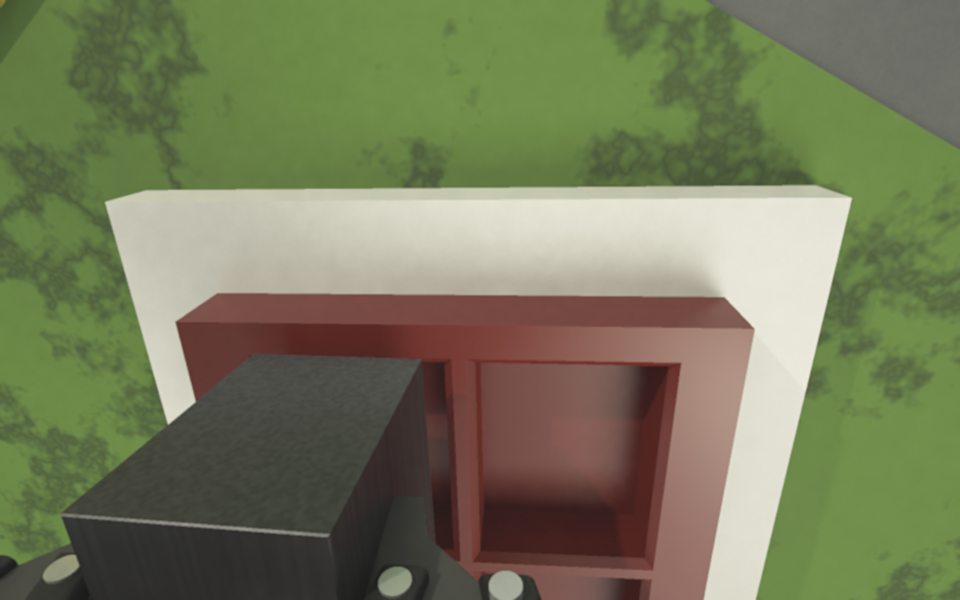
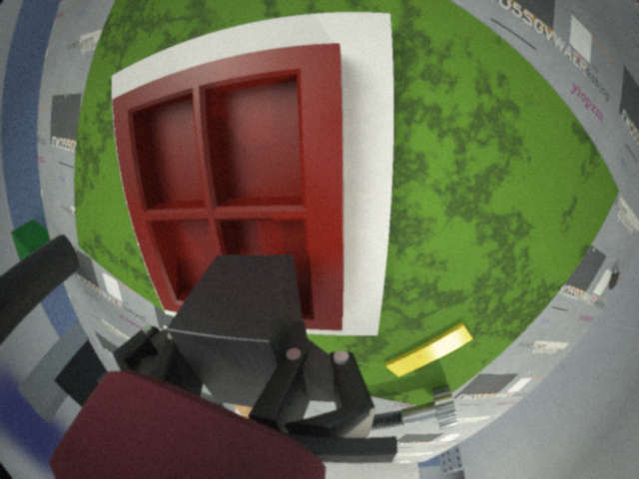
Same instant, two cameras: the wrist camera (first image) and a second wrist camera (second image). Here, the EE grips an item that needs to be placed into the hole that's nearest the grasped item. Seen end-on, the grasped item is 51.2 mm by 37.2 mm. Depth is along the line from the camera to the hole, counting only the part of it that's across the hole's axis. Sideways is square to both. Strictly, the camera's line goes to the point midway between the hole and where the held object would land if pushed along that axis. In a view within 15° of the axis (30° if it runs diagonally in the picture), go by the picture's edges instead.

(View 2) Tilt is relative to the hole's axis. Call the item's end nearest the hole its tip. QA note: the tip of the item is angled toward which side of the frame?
Left
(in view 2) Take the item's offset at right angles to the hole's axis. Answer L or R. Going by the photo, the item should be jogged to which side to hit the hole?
L
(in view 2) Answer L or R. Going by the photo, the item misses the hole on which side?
R
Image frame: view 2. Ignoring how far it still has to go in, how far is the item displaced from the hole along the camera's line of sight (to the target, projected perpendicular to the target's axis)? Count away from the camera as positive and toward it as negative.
+8.2 mm
